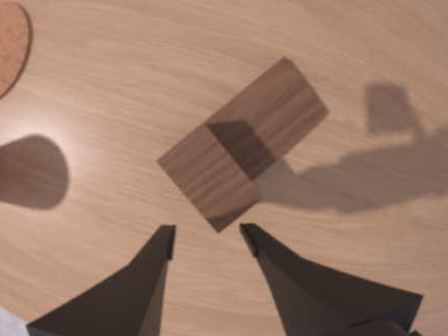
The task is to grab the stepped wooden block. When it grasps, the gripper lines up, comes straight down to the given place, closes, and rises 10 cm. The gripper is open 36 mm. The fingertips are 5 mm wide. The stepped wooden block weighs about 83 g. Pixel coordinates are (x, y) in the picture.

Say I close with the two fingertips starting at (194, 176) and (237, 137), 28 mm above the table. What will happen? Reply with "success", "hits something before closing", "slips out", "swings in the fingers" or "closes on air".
hits something before closing
